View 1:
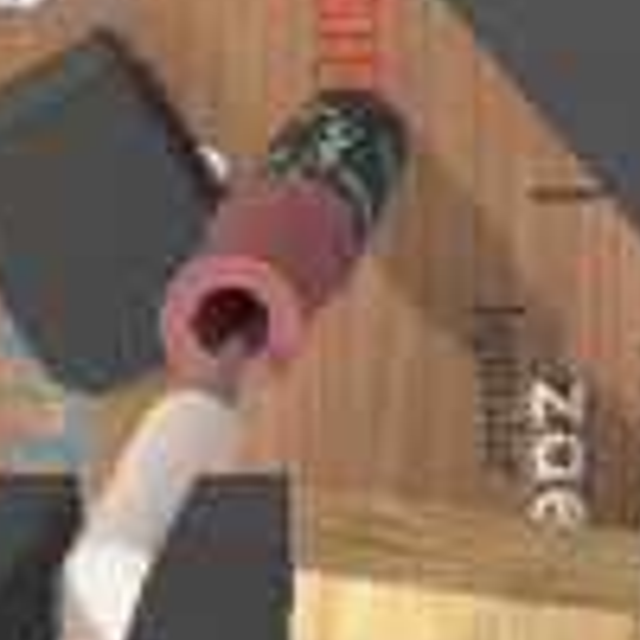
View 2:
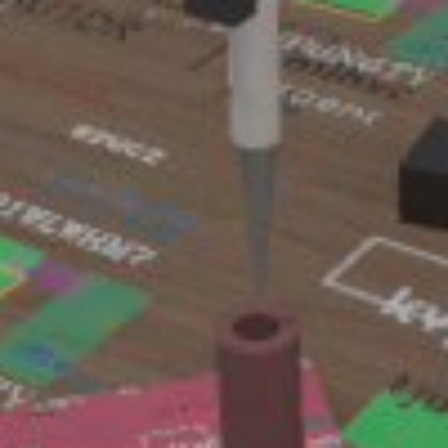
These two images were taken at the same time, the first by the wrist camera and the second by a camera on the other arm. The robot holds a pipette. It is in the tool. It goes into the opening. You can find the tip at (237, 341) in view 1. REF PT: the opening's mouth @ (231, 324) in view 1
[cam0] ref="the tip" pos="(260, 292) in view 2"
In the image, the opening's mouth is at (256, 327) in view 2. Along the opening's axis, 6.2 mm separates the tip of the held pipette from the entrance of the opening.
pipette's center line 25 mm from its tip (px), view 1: (200, 418)
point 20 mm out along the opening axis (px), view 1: (194, 380)
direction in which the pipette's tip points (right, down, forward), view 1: [-0.04, -0.23, 0.97]
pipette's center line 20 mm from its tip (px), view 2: (257, 189)
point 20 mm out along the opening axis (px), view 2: (250, 228)
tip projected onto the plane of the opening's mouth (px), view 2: (262, 322)
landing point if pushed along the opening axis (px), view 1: (247, 325)

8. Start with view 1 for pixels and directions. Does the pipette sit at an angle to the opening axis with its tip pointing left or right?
left

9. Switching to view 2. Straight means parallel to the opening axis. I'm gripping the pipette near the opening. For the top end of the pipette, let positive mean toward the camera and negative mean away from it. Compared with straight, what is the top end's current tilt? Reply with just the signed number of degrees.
-2
